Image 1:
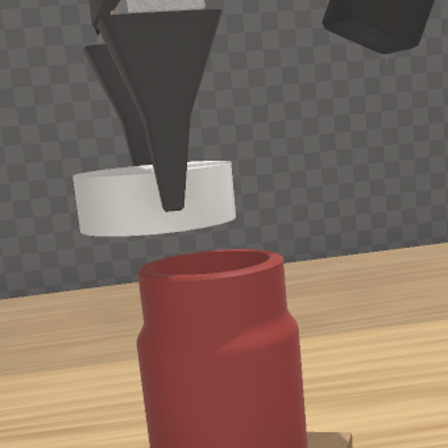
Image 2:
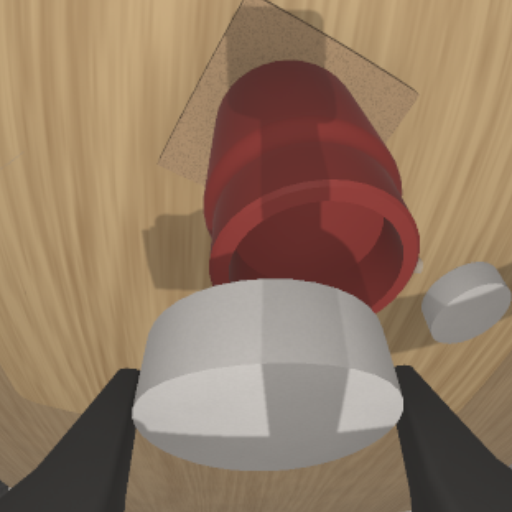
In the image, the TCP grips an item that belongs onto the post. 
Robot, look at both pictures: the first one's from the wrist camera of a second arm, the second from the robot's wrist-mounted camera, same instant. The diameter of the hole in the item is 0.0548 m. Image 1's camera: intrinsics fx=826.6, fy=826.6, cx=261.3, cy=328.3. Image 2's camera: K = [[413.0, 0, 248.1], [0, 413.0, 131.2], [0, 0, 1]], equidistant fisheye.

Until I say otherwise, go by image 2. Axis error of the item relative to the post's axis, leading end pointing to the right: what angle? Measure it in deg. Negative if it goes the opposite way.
0

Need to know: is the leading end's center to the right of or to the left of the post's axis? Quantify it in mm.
15.2 mm left

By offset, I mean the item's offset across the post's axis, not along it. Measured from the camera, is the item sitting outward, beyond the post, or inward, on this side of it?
Outward

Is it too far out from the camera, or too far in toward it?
Too far out from the camera, 13.6 mm.
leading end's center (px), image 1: (158, 224)
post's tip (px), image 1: (210, 262)
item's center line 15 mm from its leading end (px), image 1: (154, 183)
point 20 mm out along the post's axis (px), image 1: (204, 208)
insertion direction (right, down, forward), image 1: [0.08, 0.96, 0.26]
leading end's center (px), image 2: (265, 358)
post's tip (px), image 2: (318, 273)
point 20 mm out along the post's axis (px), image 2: (330, 336)
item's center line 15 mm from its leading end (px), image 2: (267, 410)
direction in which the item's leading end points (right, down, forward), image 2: [0.00, -0.42, 0.91]
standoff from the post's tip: 14.6 mm
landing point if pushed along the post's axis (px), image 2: (263, 314)
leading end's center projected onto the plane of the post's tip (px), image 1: (163, 262)

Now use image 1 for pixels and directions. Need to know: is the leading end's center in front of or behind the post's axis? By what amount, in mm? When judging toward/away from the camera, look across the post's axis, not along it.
10.5 mm behind

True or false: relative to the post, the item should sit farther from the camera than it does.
False
